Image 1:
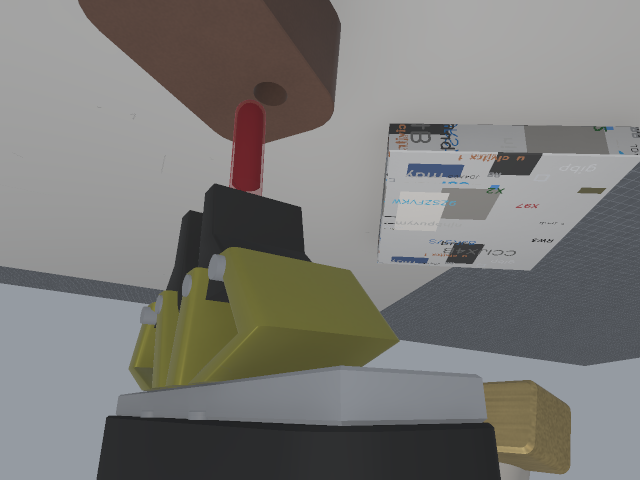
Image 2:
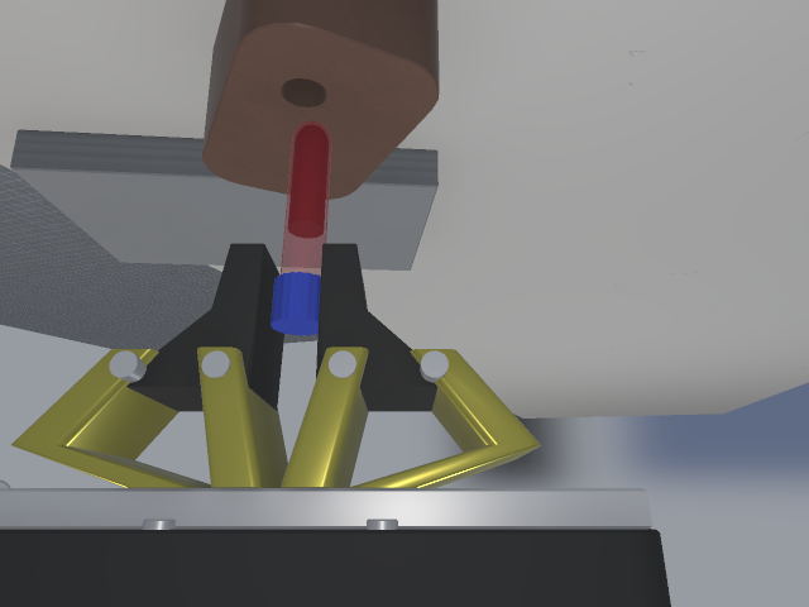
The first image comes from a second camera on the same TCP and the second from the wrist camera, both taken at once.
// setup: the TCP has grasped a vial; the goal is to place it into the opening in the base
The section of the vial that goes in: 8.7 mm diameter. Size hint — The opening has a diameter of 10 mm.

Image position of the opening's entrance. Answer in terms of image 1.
(270, 94)
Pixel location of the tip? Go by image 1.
(251, 103)
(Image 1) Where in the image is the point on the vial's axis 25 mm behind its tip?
(246, 180)
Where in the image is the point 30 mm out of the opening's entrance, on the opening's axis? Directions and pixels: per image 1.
(256, 182)
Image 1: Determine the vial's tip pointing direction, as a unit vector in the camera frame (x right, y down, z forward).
[0.00, -0.93, 0.36]
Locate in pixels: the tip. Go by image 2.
(313, 125)
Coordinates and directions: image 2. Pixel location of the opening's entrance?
(304, 93)
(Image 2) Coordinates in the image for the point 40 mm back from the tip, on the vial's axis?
(301, 291)
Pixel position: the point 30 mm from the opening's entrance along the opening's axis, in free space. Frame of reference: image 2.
(297, 221)
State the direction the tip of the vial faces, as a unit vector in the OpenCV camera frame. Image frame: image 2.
[0.00, -0.93, 0.36]
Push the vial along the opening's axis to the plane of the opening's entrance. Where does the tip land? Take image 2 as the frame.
(314, 106)
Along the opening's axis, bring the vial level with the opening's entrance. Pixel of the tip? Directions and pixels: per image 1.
(253, 89)
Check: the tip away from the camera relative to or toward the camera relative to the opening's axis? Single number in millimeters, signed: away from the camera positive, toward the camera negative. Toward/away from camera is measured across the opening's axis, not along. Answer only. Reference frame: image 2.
4.3
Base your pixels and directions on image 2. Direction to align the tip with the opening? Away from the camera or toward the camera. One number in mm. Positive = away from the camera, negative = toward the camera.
-4.3
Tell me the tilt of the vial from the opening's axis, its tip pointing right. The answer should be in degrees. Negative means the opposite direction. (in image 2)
1
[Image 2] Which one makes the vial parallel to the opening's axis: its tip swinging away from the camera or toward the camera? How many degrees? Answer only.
Toward, 5°
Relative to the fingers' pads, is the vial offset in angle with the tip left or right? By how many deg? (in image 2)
0°
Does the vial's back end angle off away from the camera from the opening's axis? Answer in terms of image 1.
Yes
